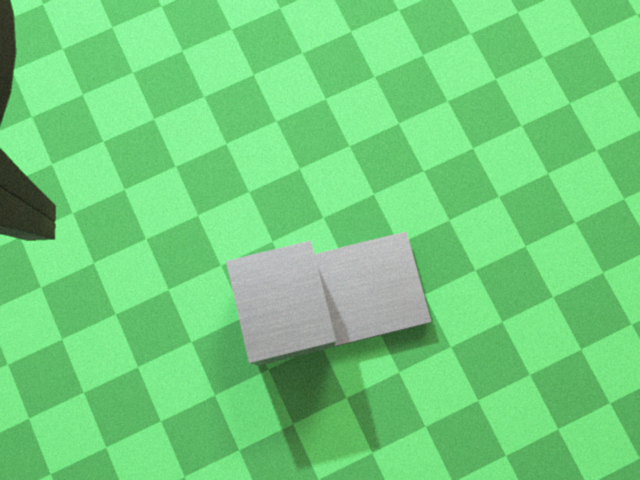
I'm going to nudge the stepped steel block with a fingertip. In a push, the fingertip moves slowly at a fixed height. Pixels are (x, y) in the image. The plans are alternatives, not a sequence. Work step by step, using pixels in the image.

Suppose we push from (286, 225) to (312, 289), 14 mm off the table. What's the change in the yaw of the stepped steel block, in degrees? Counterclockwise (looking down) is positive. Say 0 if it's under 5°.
Center of mass: (301, 302)
Looking along the push, its line passes 8 mm left of the center of mass.
Pushing on the left turns it clockwise.
Answer: -18

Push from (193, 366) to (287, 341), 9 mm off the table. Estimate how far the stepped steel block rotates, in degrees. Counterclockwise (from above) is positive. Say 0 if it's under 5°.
Center of mass: (301, 302)
Looking along the push, its line passes 17 mm right of the center of mass.
Pushing on the right turns it counterclockwise.
Answer: 11

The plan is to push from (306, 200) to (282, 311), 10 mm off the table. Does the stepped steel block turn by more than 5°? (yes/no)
Center of mass: (301, 302)
Looking along the push, its line passes 10 mm right of the center of mass.
Pushing on the right turns it counterclockwise.
Answer: yes

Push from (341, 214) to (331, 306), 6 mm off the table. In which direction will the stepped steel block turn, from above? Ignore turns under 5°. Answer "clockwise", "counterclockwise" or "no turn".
Center of mass: (301, 302)
Looking along the push, its line passes 16 mm left of the center of mass.
Pushing on the left turns it clockwise.
Answer: clockwise

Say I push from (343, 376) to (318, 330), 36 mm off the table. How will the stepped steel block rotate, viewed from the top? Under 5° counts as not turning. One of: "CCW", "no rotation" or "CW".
Center of mass: (301, 302)
The line of the push goes through the center of mass.
That leaves almost no lever to turn it.
Answer: no rotation
